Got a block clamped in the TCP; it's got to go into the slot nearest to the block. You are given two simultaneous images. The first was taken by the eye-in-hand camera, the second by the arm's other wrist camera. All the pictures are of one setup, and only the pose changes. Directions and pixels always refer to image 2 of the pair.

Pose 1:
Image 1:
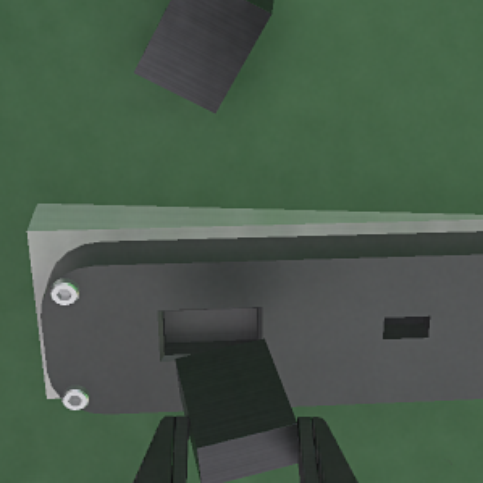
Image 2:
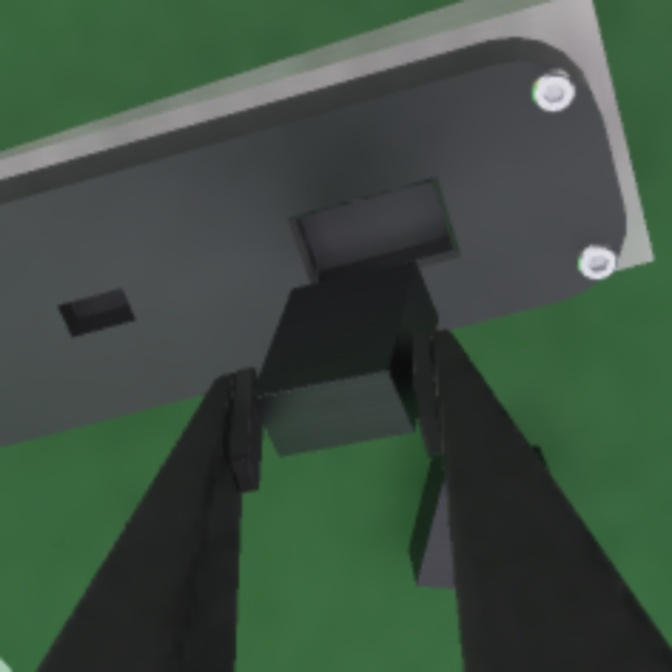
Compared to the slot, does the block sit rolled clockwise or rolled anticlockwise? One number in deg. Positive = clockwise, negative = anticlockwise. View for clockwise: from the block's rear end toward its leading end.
-4

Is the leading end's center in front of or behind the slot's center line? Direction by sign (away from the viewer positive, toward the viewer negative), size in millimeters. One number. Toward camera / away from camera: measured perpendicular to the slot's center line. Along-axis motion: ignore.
3

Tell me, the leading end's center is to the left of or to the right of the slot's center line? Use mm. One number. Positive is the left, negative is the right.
2

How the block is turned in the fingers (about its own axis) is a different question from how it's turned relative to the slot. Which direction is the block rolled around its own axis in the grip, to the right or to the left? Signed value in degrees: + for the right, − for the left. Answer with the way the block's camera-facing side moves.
-7

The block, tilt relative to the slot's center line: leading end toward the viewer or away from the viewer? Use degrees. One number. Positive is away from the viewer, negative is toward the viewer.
-3

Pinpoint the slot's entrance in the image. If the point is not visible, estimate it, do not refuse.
(374, 237)

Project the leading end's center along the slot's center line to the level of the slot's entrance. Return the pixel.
(362, 255)

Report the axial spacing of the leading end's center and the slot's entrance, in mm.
13 mm

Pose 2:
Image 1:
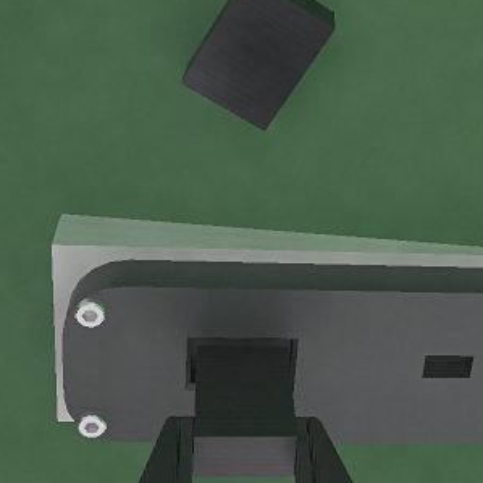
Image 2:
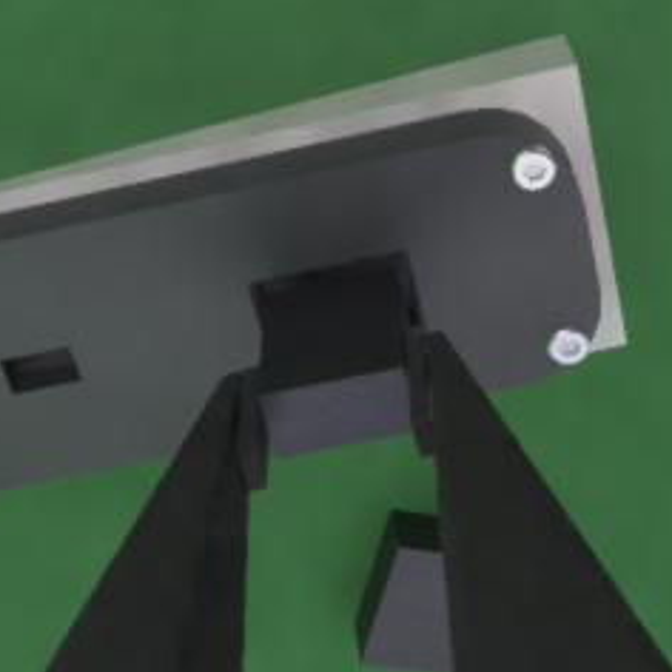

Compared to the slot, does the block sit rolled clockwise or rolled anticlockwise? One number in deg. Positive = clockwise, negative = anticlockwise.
0

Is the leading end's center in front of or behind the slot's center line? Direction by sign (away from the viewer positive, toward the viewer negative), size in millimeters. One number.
0

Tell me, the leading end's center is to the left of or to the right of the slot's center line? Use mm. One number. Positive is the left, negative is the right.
0

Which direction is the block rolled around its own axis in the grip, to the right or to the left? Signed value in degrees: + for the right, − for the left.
0

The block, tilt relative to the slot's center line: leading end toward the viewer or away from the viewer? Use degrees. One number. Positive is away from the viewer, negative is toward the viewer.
0

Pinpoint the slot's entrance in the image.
(338, 308)

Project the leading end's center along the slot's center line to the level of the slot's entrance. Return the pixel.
(338, 308)

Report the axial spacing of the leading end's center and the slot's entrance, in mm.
0 mm

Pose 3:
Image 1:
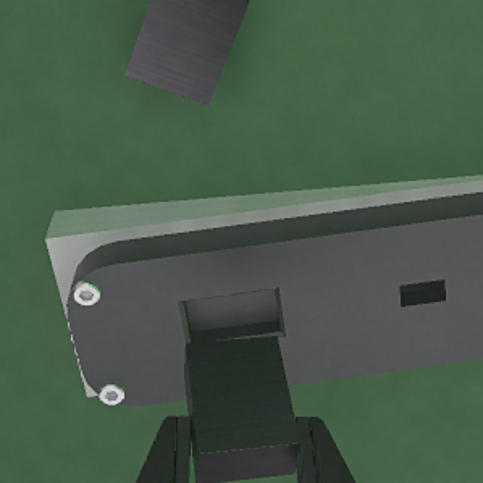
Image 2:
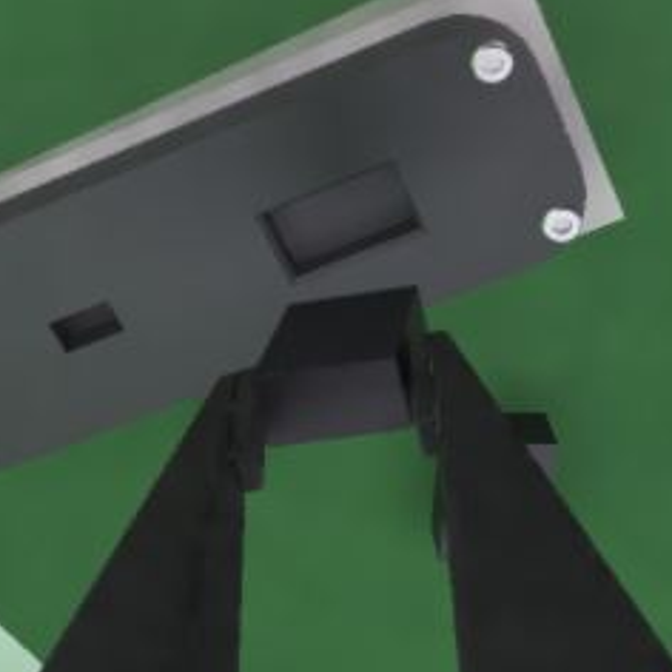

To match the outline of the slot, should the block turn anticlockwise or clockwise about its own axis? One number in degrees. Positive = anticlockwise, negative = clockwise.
11

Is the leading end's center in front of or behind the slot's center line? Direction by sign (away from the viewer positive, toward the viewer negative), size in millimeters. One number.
5

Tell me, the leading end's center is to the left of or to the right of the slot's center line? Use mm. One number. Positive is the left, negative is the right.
-2

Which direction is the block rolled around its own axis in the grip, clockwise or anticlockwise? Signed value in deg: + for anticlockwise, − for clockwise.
-1

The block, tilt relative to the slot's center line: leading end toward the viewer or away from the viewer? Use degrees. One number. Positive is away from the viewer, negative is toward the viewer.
10

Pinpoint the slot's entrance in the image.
(341, 224)

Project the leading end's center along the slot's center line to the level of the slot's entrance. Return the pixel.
(357, 257)

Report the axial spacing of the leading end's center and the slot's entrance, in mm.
18 mm
